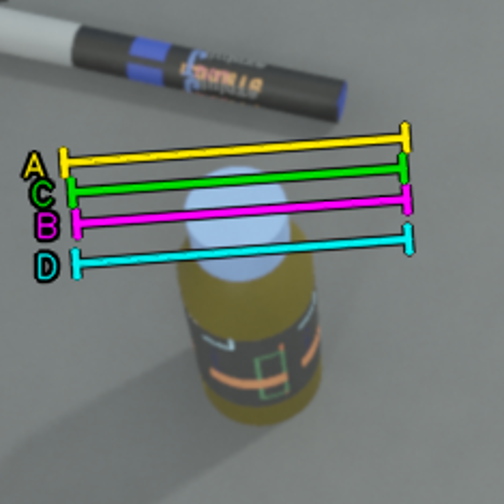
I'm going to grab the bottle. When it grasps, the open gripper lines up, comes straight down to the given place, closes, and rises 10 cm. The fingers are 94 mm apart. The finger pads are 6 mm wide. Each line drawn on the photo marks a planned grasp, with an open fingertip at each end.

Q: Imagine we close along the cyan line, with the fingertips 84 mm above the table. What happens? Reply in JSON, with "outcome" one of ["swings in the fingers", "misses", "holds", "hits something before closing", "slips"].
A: {"outcome": "holds"}
